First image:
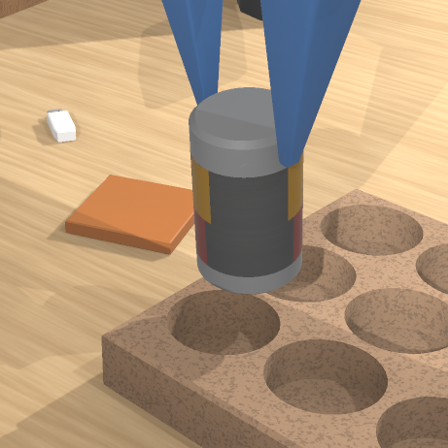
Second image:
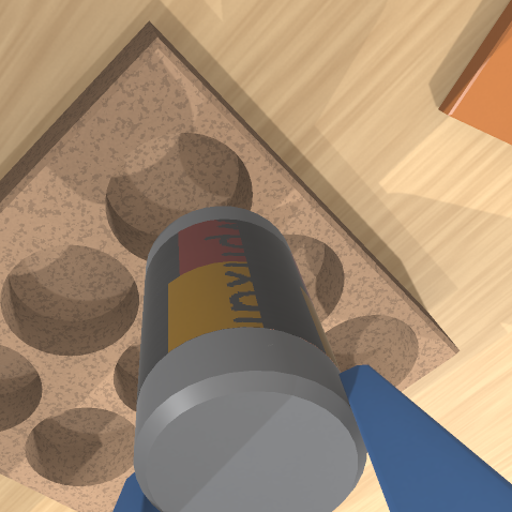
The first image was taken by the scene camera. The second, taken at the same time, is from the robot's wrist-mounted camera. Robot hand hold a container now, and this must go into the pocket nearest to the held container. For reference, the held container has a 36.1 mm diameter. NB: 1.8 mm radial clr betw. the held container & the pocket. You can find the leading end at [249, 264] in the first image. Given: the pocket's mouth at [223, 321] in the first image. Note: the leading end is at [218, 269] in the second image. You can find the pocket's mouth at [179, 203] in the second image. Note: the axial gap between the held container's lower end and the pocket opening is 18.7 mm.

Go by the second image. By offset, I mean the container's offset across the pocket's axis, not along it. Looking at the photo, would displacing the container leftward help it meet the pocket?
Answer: Yes

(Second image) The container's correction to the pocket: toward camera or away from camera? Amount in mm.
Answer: Toward camera, 11.0 mm.

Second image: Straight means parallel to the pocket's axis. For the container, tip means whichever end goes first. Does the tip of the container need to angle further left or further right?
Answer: Further left

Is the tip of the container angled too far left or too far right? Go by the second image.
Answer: Too far right

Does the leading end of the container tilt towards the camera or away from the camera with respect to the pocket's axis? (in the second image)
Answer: Away

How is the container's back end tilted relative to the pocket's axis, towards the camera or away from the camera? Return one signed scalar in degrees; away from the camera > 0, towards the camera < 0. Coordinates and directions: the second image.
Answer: -5.4
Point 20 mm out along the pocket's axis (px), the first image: [224, 273]
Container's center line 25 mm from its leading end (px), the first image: [247, 206]
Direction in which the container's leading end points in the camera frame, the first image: [0.11, 0.80, 0.59]
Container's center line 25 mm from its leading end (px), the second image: [228, 329]
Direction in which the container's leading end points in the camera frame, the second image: [0.01, -0.45, 0.89]
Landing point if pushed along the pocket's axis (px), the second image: [205, 231]
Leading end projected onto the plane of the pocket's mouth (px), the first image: [247, 308]

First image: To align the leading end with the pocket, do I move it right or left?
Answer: Left
